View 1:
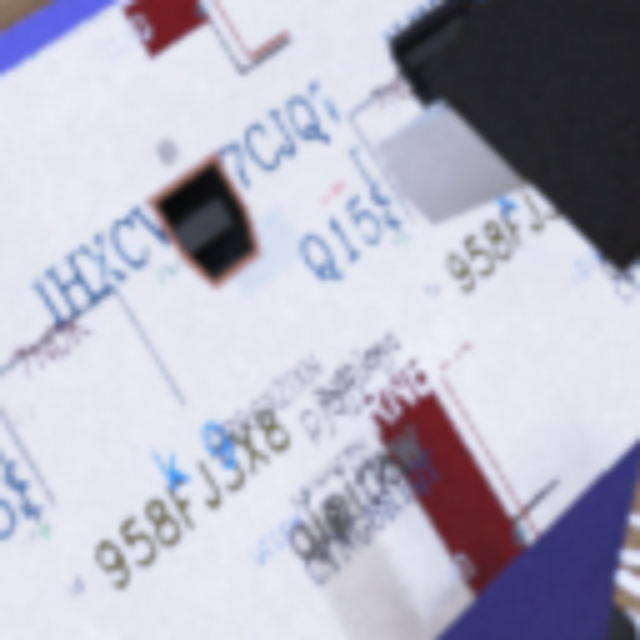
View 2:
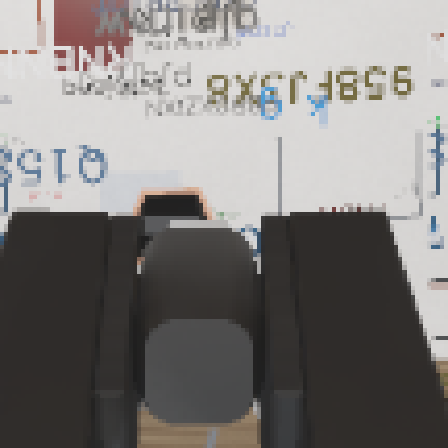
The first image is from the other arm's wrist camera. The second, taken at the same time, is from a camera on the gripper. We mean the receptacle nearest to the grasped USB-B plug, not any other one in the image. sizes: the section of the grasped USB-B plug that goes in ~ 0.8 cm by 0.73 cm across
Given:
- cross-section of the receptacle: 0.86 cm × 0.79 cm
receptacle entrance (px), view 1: [209, 223]
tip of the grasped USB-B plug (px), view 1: [424, 170]
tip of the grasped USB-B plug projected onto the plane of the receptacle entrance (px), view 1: [212, 264]
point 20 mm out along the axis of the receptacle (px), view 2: [177, 270]
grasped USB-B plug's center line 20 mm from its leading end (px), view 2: [199, 307]

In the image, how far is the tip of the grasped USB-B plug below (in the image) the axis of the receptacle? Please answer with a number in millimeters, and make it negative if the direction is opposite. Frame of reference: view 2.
-2.8

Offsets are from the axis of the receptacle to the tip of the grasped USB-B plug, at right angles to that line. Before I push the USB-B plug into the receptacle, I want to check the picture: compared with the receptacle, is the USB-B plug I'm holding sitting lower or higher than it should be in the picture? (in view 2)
higher
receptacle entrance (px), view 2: [172, 226]
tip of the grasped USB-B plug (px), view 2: [199, 253]
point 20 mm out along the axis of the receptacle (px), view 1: [384, 143]

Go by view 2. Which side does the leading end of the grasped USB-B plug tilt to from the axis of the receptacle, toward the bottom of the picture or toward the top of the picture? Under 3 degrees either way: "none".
none
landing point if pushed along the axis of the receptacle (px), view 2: [190, 202]

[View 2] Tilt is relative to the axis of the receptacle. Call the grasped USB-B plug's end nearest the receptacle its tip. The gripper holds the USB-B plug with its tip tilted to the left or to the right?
The tip is tilted to the right.

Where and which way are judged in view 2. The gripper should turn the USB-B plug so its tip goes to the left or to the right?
So the tip goes to the left.

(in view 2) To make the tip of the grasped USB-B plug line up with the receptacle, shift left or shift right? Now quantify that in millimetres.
2.1 mm left

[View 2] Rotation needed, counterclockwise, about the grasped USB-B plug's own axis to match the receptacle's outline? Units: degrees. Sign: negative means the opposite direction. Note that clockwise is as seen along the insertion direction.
2
